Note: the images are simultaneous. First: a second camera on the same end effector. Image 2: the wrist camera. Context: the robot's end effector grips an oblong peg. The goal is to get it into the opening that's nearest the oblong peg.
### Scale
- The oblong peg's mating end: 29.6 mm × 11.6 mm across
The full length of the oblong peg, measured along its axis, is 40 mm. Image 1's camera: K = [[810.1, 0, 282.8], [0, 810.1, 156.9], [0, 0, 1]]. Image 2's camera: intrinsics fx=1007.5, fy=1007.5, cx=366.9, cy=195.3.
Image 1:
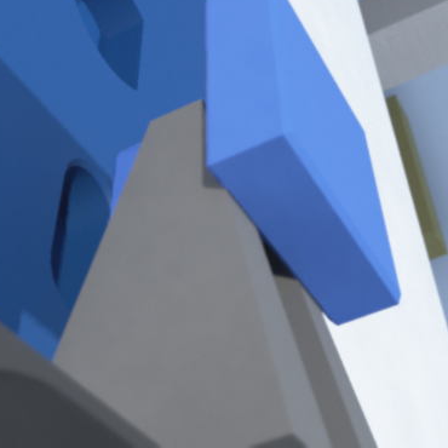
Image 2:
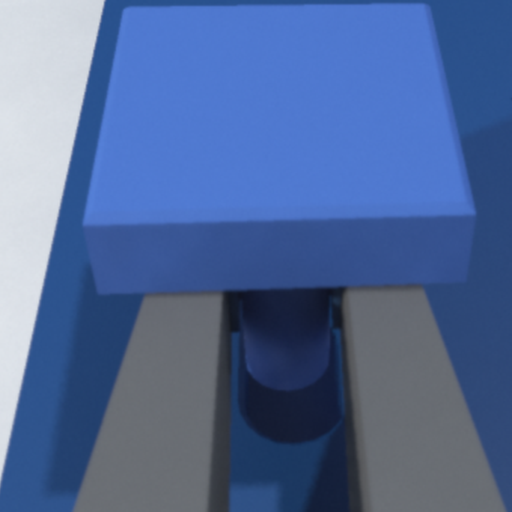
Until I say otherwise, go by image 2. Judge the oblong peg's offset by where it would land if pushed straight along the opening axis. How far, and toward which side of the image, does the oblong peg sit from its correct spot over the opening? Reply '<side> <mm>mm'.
left 1mm
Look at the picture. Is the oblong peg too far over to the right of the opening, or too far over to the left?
left
